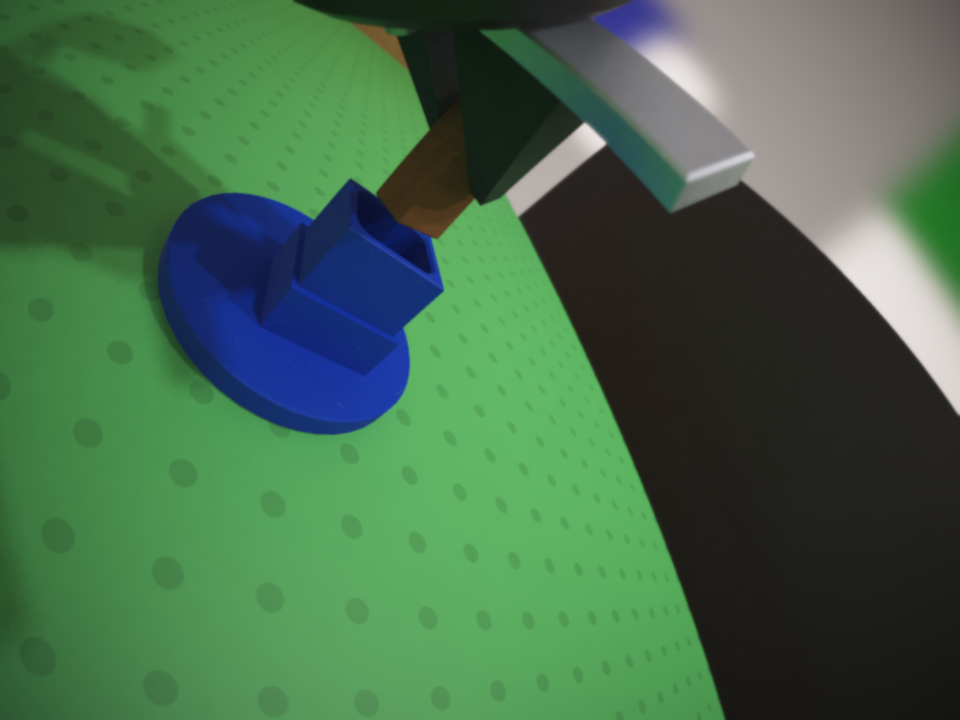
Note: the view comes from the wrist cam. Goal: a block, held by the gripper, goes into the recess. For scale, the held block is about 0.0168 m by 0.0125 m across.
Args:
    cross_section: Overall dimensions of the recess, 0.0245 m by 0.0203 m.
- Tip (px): (406,217)
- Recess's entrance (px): (396,231)
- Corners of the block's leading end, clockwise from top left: (375,194), (414,212), (436,239), (397,222)
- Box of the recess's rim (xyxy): [358, 187, 435, 277]
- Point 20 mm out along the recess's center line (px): (451,177)
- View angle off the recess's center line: 69.2 deg
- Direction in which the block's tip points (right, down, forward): [-0.67, 0.65, 0.35]
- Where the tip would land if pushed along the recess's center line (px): (393,229)
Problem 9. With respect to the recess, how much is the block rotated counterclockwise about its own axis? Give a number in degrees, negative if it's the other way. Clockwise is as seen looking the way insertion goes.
24.9
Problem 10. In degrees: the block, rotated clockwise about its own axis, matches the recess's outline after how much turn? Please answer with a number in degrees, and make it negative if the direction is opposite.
24.9
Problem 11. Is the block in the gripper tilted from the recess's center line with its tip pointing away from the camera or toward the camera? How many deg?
Toward, 5.0 deg
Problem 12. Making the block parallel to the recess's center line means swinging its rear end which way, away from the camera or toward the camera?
Toward
